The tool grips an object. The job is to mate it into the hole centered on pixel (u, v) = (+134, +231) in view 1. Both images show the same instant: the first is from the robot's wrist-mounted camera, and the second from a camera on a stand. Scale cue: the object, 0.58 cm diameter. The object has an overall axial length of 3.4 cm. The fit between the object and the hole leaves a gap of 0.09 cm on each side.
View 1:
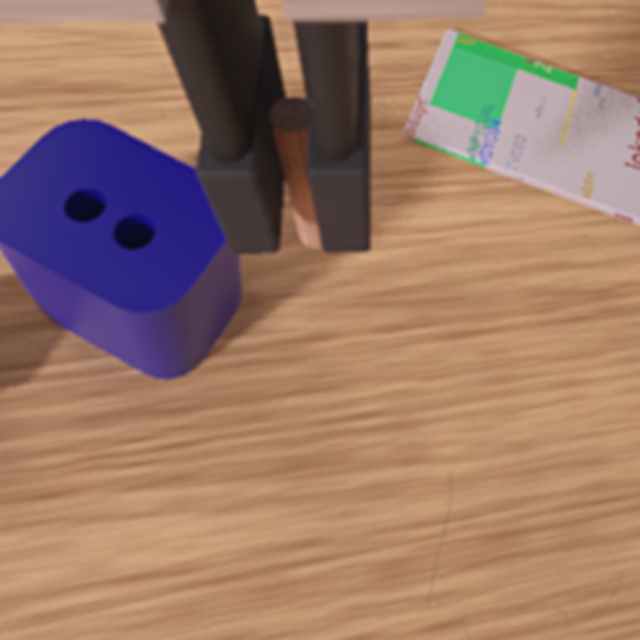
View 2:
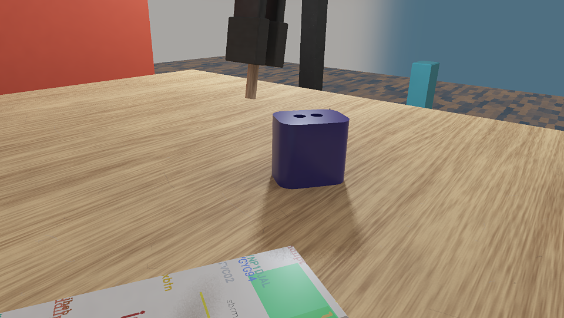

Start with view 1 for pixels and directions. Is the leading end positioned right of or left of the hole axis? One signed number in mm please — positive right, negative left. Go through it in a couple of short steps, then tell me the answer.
Leading end at [316, 233], hole at [134, 231]
Gap along the axis ≈ 14.2 mm
Pushed straight in, it lands at [311, 268]
Its miss has a component of 172.7 px right
Scale that way ≈ 5.52 px/mm
Offset = 172.7 / 5.52 = 31.3 mm
So: 31.3
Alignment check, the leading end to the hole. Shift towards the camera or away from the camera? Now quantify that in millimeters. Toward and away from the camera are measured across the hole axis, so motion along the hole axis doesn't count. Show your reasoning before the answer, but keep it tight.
View 1: leading end at [316, 233], hole at [134, 231]
View 2: leading end at [250, 98], hole at [299, 116]
Let g be the gap along the axis, d the offset away from view 1's camera, and s the offset to the right in view 1
s ≈ 31.3 mm
In view 1 it looks -9.1 mm out along the axis: 0.49 g + 0.85 d - 0.2 s = -9.1
In view 2 it looks 8.5 mm out along the axis: 0.97 g - 0.14 d - 0.22 s = 8.5
Solving: g = 14.2 mm, d = -11.5 mm
So: 11.5 mm away
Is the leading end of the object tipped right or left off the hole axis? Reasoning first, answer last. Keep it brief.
Leading end at [316, 233]
30 mm back along its center line: [296, 133]
If it were straight, that would be at [330, 129]
The difference has a component of 34.4 px left
At about 7.34 px/mm, that's 34.4 / 7.34 = 4.7 mm
Its top leans asin(4.7 / 30) = 9° that way, so its leading end points right
So: Right
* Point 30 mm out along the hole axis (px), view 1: [105, 138]
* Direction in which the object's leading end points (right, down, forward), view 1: [0.00, 0.51, 0.86]
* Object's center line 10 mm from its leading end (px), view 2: [252, 79]
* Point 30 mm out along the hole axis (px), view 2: [301, 64]
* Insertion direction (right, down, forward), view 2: [-0.02, 0.93, 0.37]
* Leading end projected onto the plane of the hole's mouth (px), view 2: [250, 123]
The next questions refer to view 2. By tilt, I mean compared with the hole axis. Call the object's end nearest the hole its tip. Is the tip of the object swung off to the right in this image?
No.
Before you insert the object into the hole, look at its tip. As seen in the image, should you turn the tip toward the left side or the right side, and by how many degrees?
The right side, 5 degrees
